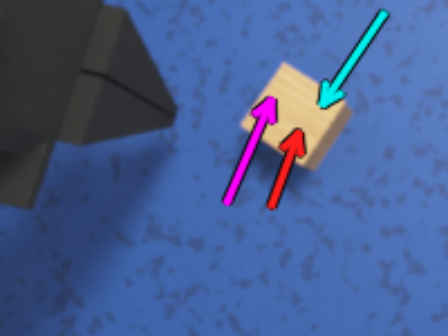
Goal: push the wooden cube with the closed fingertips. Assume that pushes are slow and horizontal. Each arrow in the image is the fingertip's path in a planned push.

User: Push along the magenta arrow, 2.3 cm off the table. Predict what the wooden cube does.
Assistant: It slides, and turns clockwise by about 45° (seen from above).
